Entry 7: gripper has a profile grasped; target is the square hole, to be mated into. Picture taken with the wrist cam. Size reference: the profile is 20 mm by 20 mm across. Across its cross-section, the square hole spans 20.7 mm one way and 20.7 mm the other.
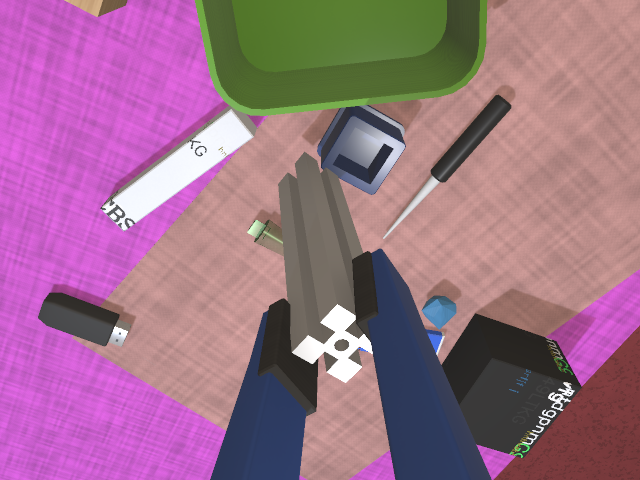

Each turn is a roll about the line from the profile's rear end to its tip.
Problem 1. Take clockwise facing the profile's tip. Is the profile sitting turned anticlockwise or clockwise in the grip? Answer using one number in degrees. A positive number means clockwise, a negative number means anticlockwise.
17

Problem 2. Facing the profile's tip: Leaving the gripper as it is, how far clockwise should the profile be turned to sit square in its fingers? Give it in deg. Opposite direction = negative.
-17

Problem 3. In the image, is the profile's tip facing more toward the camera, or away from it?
away
